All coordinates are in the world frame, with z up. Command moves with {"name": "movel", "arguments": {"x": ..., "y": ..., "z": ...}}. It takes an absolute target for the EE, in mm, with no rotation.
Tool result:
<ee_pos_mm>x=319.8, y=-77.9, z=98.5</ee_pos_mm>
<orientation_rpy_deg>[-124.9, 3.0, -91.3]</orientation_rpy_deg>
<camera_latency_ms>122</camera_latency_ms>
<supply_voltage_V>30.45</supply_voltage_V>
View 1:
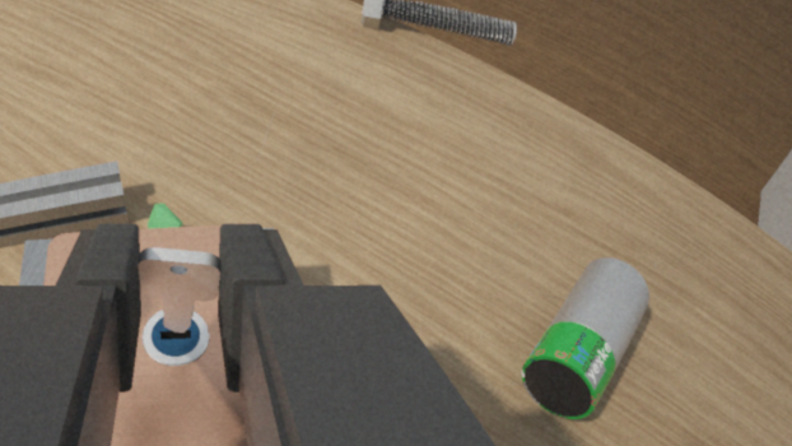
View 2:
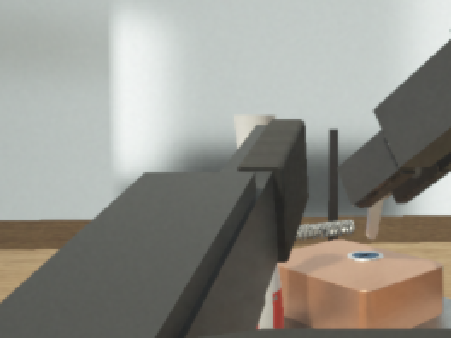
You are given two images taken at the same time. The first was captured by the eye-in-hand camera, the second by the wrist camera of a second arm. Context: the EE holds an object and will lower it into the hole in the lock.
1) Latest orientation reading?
[-124.9, 3.0, -91.3]
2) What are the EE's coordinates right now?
x=319.8, y=-77.9, z=98.5
